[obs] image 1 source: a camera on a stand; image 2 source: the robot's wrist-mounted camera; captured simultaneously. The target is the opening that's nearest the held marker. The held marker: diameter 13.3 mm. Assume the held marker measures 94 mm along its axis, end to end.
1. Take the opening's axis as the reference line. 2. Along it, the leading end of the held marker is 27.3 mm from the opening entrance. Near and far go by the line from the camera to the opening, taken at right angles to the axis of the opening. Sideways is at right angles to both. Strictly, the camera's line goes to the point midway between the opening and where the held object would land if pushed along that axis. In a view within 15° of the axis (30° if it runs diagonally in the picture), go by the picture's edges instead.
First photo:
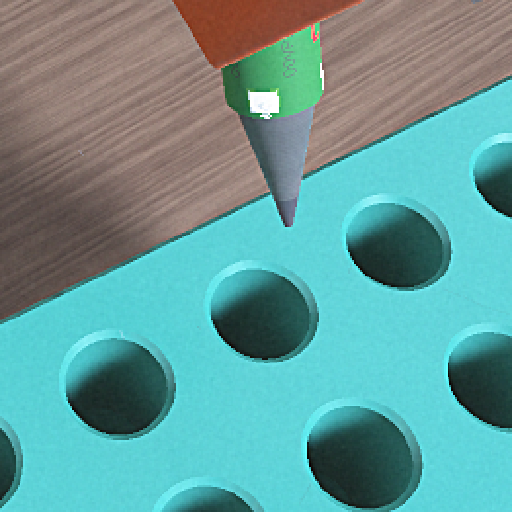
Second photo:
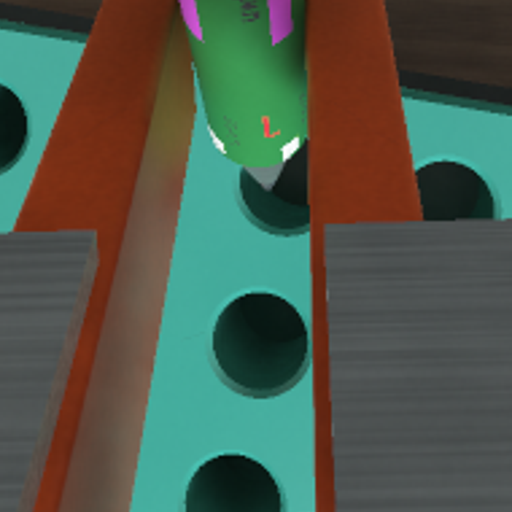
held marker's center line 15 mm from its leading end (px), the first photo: [279, 141]
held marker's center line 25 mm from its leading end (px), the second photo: [258, 115]
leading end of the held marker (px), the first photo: [288, 224]
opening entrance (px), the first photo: [261, 310]
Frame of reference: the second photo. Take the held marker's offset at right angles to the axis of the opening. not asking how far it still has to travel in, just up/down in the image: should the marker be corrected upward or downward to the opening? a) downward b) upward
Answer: a
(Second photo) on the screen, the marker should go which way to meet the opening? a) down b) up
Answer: a
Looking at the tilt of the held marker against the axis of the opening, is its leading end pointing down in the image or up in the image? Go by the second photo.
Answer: down
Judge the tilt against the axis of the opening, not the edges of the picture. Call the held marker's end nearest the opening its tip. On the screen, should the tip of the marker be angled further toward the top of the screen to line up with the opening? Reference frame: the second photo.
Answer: Yes
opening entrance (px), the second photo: [286, 181]
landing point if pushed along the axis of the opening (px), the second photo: [285, 170]
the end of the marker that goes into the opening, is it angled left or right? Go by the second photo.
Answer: left
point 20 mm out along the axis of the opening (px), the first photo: [287, 255]
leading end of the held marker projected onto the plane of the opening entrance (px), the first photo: [252, 302]
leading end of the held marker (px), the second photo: [268, 186]
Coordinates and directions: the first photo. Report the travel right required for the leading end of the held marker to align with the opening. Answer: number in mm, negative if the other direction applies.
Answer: +1.8
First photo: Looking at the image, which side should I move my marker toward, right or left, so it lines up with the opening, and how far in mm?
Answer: Right, 1.8 mm
